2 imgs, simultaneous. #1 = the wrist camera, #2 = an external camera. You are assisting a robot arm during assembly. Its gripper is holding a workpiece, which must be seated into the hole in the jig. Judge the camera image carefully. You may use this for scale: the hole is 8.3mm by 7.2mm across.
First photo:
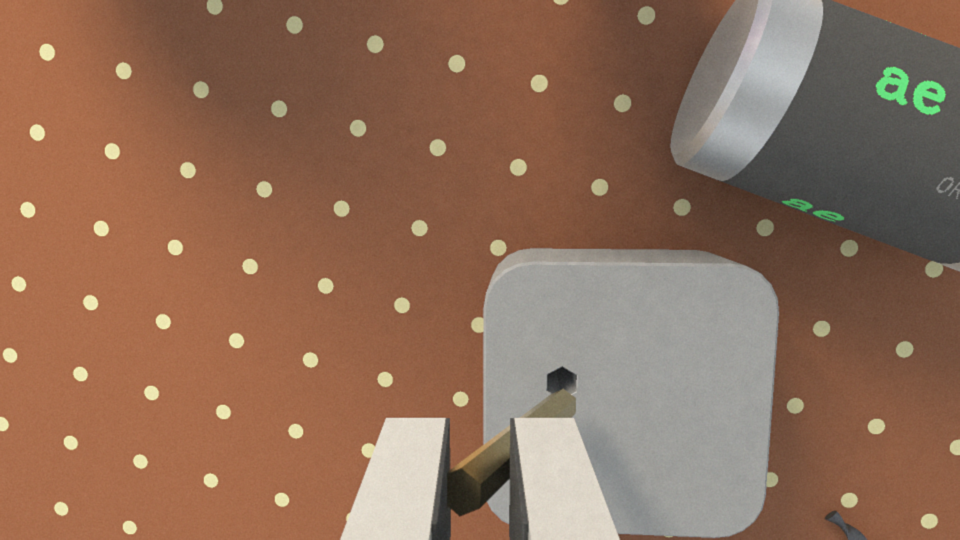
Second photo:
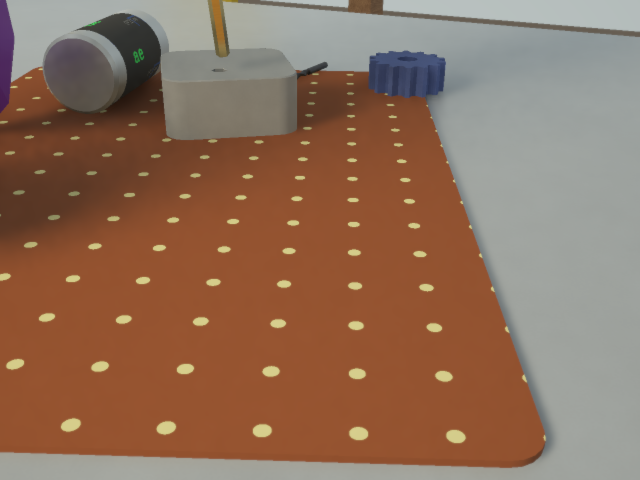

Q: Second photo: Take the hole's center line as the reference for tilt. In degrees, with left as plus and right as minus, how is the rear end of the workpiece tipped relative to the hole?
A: +5°

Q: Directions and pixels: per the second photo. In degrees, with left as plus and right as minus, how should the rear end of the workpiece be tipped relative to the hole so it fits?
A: -5°

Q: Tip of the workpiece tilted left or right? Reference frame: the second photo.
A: Right

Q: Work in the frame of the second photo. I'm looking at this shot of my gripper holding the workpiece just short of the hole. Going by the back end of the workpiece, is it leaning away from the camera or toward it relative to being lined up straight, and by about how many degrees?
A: Toward the camera, 19°

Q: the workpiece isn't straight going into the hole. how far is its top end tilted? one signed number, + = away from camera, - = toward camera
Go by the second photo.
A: -19°

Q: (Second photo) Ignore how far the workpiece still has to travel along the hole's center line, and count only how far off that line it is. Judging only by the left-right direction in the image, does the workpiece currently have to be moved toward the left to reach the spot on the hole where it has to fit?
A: Yes

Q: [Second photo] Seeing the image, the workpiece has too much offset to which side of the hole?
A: The right

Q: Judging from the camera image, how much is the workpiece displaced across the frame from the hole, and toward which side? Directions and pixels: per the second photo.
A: 2 mm toward the right
